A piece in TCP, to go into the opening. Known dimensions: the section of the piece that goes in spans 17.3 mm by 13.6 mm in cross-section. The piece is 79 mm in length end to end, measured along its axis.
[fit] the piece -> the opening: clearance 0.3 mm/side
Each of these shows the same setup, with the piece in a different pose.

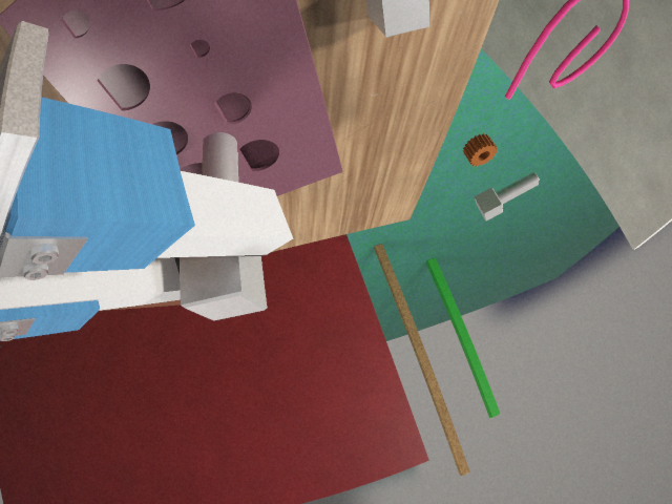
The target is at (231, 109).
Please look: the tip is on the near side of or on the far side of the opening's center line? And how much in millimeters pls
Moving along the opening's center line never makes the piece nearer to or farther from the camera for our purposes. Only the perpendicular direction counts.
Far side, 8.5 mm

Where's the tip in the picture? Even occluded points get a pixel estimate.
(219, 144)

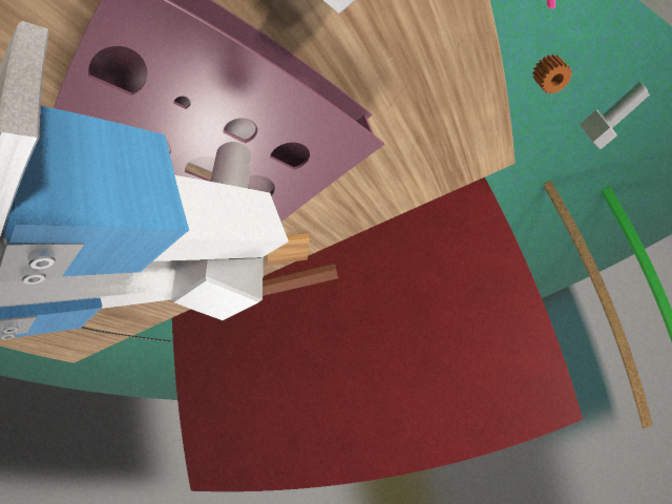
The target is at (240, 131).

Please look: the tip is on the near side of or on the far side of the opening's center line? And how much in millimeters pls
Near side, 8.9 mm

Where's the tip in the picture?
(233, 154)

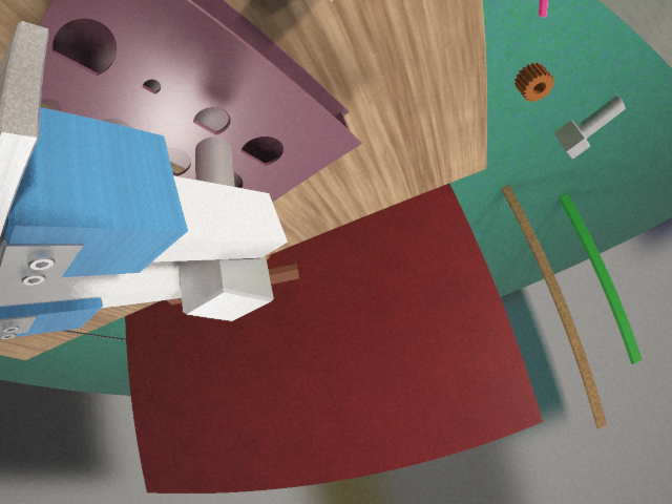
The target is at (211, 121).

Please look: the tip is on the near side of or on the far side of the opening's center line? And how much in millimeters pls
0.0 mm

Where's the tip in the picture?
(212, 149)

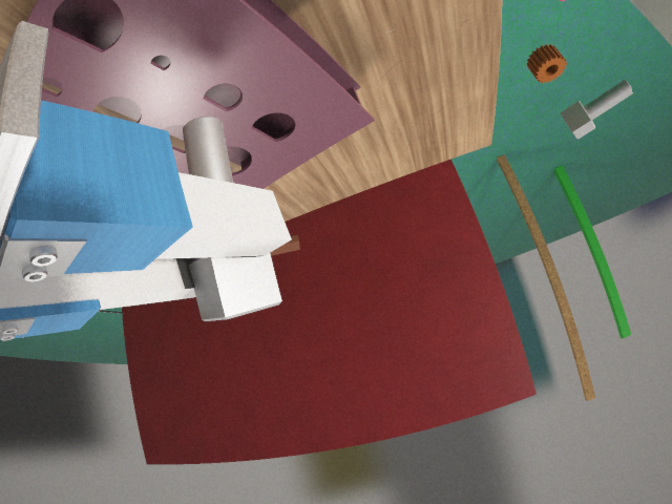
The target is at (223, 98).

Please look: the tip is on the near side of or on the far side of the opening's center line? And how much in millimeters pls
Near side, 9.4 mm

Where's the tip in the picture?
(202, 125)
